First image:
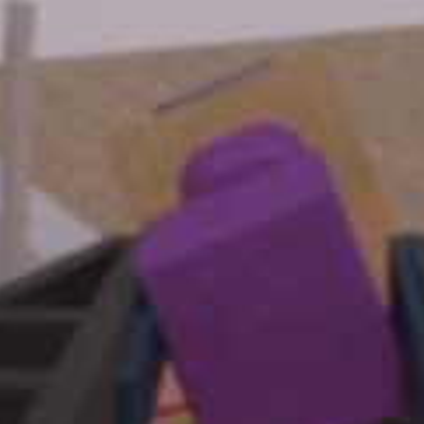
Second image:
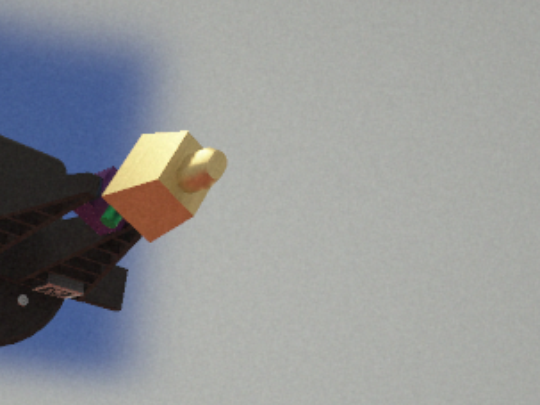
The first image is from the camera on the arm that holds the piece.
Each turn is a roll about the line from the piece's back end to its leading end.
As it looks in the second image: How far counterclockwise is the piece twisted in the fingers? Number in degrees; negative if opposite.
-22
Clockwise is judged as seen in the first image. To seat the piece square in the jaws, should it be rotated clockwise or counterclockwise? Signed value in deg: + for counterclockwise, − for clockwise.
-22
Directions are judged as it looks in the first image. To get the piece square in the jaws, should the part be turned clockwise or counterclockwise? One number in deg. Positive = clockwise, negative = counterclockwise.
+22
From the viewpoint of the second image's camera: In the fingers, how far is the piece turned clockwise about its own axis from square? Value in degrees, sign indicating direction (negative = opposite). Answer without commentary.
+22
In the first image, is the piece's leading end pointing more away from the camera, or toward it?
away
